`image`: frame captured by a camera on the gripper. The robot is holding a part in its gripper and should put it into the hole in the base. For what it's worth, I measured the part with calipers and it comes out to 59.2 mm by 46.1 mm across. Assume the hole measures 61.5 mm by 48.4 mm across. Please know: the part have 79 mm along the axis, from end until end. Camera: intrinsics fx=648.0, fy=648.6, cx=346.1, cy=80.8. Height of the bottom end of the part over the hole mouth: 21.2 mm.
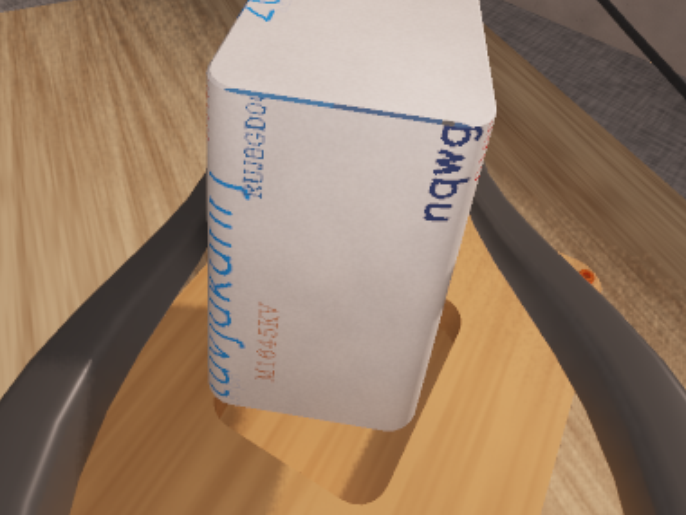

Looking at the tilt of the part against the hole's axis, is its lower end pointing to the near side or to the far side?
Near side

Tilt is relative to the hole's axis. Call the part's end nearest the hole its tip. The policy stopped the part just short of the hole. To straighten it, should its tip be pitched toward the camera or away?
Its tip should be pitched away from the camera.

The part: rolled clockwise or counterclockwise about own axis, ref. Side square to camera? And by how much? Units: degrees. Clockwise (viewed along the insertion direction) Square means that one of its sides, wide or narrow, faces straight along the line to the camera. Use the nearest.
2° clockwise

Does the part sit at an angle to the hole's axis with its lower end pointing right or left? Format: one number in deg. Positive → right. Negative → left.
-3

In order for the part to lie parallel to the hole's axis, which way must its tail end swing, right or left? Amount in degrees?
3° left

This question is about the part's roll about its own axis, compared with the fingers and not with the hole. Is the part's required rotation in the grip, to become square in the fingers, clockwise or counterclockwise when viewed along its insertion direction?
Counterclockwise

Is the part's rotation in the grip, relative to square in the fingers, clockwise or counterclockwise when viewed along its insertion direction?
Clockwise

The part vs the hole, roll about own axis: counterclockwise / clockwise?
Counterclockwise
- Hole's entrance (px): (345, 355)
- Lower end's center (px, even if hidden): (326, 306)
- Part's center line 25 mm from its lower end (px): (335, 234)
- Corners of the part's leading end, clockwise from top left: (263, 214), (417, 238), (412, 434), (203, 398)
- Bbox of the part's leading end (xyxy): [203, 214, 417, 434]
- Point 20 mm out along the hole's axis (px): (348, 312)
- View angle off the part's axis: 40°
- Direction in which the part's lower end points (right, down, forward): [-0.11, 0.85, 0.51]
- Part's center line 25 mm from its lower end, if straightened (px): (328, 242)
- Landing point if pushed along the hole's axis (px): (324, 352)
